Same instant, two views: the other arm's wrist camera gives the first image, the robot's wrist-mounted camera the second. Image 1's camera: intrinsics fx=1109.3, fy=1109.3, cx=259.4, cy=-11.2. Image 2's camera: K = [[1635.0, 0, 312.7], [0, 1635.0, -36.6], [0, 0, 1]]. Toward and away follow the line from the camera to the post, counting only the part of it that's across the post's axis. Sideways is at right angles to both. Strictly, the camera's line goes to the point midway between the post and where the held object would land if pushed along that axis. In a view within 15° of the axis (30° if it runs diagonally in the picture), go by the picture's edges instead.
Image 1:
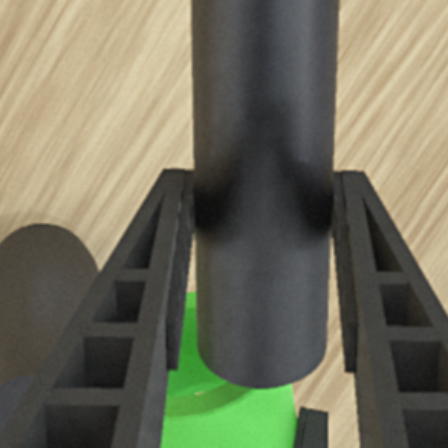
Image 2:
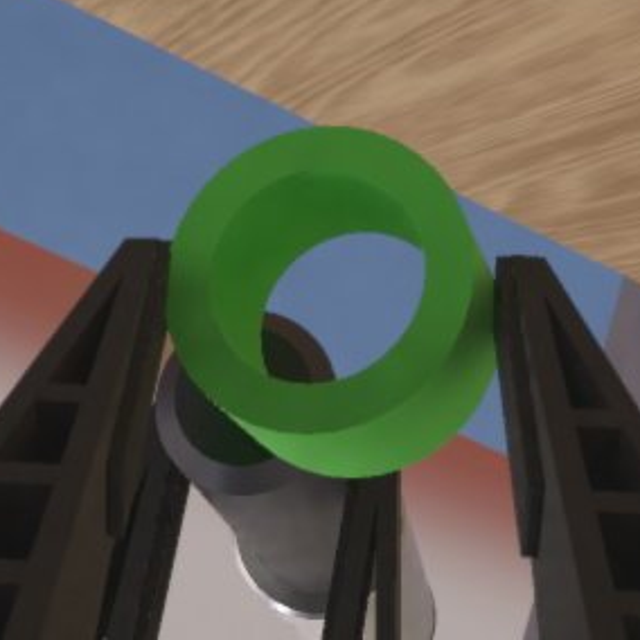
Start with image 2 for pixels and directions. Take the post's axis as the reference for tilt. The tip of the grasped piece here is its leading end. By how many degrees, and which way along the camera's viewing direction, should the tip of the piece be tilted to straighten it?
5° away from the camera
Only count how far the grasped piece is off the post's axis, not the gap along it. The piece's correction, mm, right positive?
-11 mm
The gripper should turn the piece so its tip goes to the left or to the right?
So the tip goes to the left.
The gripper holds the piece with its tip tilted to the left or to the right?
The tip is tilted to the right.
